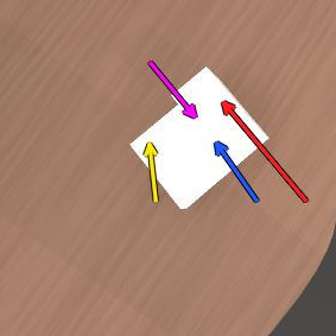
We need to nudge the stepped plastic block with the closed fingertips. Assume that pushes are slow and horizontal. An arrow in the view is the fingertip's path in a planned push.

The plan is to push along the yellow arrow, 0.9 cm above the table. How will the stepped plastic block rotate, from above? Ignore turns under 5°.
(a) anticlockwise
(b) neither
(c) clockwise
c

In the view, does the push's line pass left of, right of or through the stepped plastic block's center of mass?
Left of it

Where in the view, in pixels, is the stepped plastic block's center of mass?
[208, 131]

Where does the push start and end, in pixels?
From [155, 200] to [149, 144]
